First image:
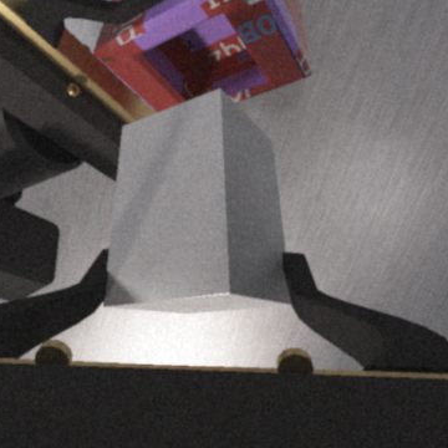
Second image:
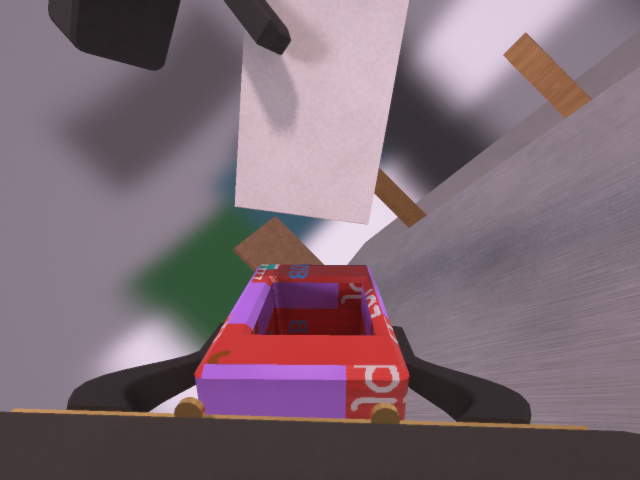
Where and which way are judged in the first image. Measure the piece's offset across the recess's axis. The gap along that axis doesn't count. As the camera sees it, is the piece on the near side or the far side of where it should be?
the near side
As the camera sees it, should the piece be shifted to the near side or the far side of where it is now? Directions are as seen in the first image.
the far side
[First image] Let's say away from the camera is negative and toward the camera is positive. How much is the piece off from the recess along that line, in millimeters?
+3.4 mm
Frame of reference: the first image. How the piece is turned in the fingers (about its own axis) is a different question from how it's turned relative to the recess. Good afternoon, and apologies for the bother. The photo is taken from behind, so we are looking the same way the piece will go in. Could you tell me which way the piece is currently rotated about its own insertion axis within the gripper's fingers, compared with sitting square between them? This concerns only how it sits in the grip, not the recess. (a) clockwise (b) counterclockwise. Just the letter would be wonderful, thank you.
b
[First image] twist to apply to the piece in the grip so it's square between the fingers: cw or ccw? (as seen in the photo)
cw
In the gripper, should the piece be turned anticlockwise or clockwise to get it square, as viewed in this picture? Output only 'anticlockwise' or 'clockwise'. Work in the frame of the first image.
clockwise
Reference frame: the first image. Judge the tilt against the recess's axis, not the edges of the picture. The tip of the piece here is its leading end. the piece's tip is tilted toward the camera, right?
yes
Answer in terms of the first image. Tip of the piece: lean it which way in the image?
Right
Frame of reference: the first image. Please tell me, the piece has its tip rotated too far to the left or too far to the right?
Too far to the left.
